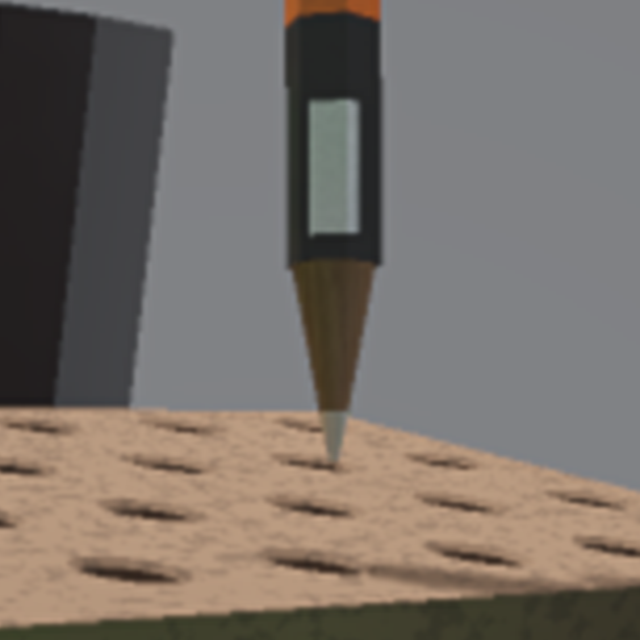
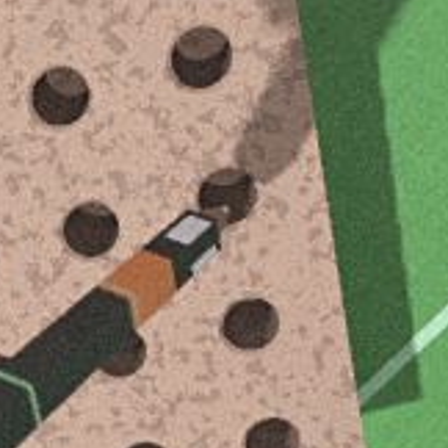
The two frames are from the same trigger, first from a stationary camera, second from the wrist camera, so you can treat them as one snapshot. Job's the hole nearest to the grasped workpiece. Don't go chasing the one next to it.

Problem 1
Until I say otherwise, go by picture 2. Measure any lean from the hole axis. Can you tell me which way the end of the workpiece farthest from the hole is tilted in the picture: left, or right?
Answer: Left
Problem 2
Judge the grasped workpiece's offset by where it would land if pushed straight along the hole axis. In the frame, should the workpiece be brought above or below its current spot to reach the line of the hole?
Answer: Below
